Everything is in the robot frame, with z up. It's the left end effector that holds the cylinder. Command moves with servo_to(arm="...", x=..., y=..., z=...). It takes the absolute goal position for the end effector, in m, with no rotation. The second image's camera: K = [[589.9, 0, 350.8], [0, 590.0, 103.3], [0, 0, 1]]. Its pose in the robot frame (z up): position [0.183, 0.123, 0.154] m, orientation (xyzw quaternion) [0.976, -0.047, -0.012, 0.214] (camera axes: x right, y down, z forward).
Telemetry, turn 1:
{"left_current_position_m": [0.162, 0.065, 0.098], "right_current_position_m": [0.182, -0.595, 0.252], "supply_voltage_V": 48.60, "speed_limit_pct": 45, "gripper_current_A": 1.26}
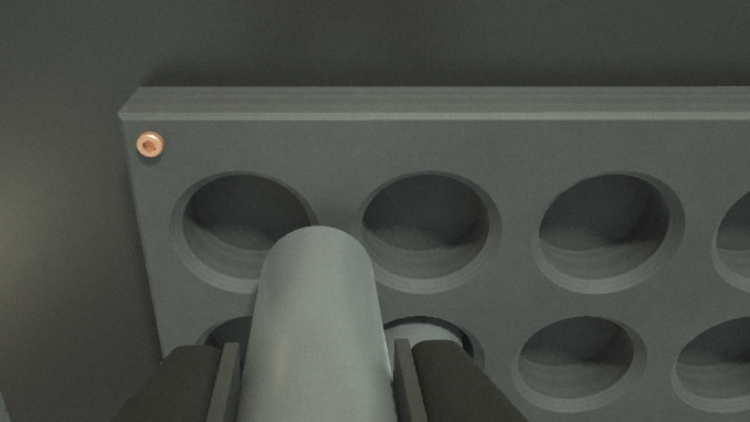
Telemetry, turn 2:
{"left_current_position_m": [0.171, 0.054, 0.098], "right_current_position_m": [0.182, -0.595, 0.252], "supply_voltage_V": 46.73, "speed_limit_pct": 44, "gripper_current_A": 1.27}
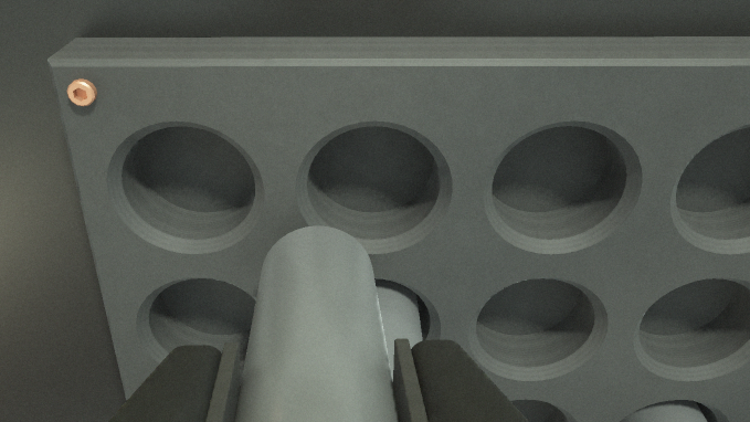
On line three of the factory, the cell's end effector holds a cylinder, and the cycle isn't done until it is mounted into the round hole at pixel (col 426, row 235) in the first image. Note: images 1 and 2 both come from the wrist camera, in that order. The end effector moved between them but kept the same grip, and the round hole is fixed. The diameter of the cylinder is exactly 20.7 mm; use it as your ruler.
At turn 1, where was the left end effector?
[0.162, 0.065, 0.098]
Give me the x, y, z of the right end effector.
[0.182, -0.595, 0.252]
